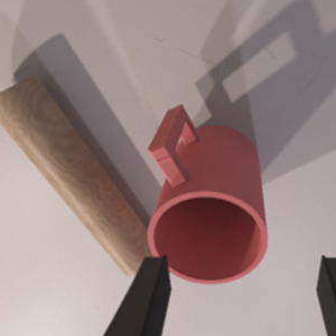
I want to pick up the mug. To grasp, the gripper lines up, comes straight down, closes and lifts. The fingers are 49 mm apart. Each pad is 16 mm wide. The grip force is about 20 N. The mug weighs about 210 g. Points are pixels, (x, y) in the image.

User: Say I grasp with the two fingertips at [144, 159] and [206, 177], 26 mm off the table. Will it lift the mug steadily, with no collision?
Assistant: Yes.
